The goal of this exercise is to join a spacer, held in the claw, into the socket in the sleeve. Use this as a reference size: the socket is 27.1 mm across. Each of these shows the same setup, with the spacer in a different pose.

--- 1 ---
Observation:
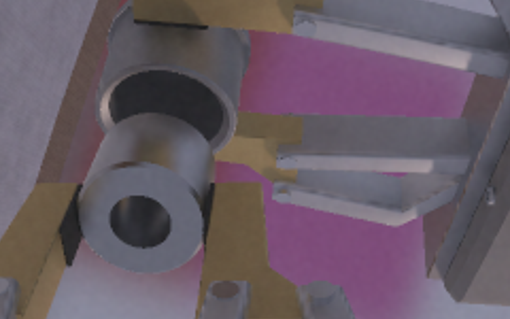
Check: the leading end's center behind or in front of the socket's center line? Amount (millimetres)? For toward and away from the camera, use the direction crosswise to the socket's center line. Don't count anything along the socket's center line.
2.4 mm behind
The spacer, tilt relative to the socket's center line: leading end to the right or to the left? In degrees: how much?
3° right
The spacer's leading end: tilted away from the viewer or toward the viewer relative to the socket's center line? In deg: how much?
20° away

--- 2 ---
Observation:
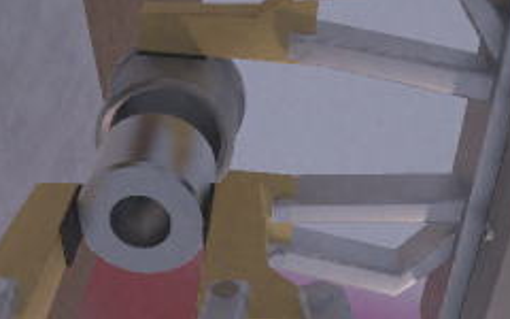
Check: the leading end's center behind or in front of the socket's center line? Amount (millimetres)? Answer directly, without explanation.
0.0 mm
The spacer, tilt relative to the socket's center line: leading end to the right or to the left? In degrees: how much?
0°
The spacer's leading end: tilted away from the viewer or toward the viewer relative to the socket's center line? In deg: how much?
0°

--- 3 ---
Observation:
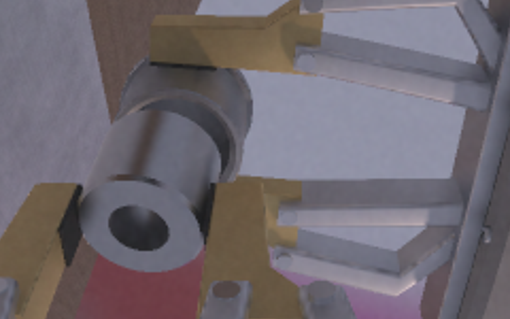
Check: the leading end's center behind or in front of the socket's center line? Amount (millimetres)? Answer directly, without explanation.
7.2 mm in front
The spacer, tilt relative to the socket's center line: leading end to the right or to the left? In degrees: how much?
2° right
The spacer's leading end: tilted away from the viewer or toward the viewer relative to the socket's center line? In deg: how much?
11° toward

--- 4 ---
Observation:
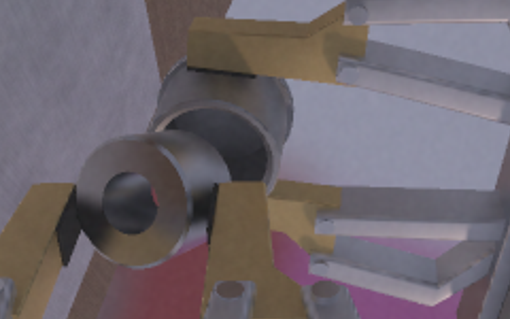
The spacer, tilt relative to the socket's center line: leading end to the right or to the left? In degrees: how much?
21° right
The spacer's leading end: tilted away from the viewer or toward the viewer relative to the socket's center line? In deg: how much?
23° away

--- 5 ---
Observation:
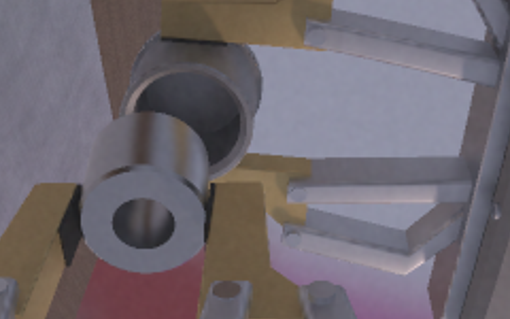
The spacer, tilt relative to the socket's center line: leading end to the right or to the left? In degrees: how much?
6° left
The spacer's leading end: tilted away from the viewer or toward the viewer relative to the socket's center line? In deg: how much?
1° toward
